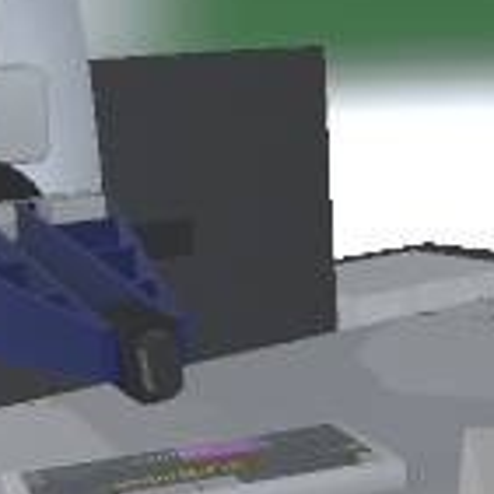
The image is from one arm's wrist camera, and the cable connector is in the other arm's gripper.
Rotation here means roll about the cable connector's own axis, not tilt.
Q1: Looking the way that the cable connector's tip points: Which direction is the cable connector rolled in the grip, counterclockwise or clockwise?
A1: clockwise
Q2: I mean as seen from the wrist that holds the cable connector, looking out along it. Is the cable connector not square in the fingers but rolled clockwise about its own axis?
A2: yes
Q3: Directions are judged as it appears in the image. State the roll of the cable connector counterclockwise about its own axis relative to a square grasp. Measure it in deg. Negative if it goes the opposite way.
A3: +7
